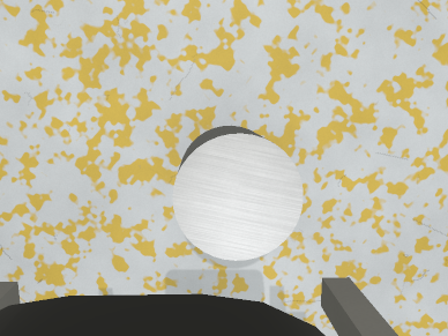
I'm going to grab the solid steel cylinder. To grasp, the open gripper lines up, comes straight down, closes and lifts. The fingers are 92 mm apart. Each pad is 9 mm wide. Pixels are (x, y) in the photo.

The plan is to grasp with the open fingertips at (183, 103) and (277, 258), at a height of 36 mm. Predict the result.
It's held firmly, and lifts cleanly.
